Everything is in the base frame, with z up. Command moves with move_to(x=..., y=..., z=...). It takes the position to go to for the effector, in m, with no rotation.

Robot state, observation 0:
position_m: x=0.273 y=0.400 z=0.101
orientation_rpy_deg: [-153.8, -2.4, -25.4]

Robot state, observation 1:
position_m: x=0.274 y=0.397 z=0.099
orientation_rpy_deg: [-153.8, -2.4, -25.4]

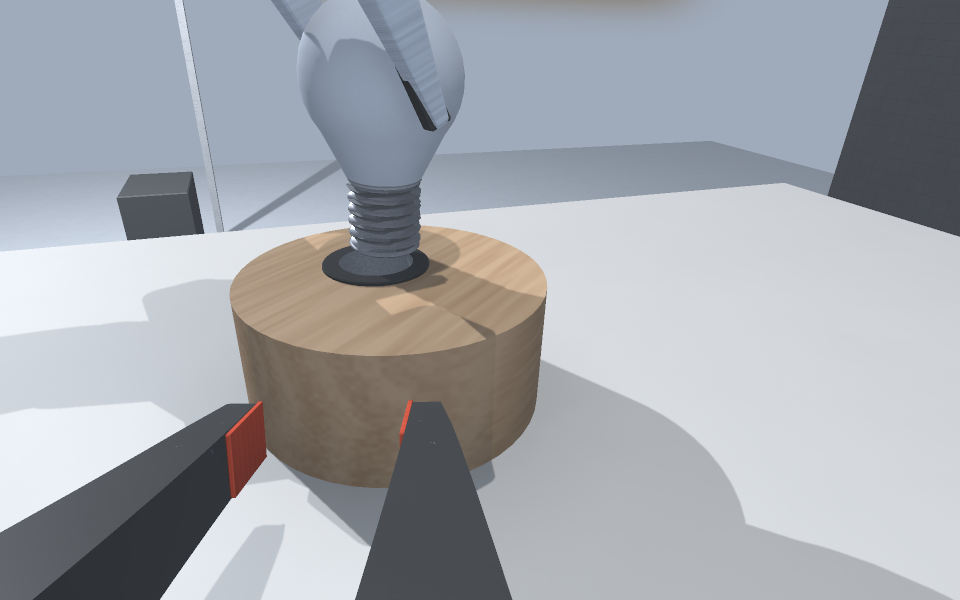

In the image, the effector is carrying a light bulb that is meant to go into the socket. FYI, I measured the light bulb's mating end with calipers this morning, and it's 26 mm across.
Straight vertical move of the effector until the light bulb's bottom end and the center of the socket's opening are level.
move_to(x=0.274, y=0.397, z=0.094)
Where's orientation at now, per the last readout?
[-153.8, -2.4, -25.4]
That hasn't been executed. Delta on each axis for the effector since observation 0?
x=0.001 y=-0.003 z=-0.002
